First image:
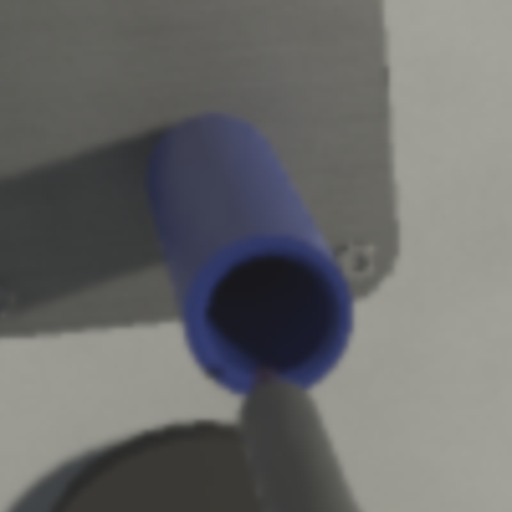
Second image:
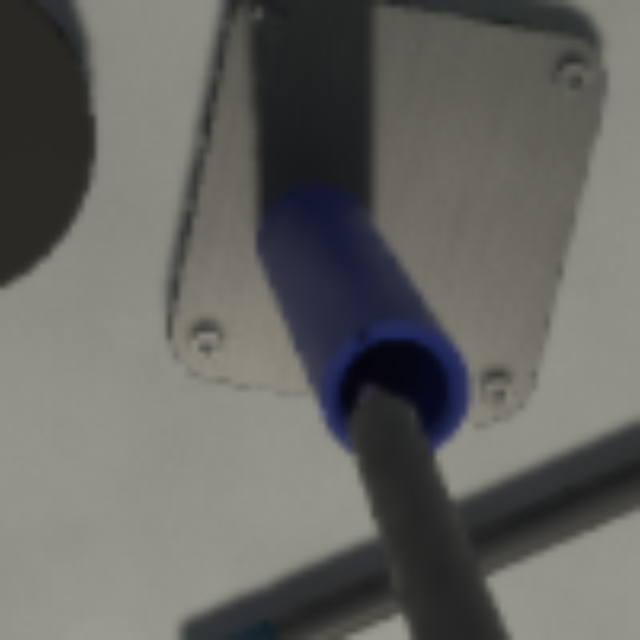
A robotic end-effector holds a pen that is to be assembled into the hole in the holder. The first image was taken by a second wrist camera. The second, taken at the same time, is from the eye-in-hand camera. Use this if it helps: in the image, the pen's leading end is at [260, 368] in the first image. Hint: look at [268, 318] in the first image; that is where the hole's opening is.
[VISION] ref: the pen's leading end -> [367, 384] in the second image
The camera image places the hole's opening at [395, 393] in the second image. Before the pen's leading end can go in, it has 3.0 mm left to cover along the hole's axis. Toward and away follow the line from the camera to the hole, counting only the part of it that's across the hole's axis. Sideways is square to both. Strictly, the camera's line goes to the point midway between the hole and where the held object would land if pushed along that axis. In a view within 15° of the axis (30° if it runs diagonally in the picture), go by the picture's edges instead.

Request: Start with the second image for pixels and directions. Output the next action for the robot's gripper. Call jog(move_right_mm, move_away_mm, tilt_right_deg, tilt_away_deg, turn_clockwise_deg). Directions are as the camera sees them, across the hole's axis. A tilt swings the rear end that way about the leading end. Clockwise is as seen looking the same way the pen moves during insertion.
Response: jog(2.2, 3.5, 2, 1, 0)
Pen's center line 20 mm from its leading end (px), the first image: [285, 441]
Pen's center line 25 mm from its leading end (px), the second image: [397, 467]
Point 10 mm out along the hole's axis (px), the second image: [411, 424]
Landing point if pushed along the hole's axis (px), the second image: [362, 375]
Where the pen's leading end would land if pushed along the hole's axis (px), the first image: [256, 359]
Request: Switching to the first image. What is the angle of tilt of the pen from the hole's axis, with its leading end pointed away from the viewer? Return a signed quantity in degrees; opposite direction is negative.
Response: -2
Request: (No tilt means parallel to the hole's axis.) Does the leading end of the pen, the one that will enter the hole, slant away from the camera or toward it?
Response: toward
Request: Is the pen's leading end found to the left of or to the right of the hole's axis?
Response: Left
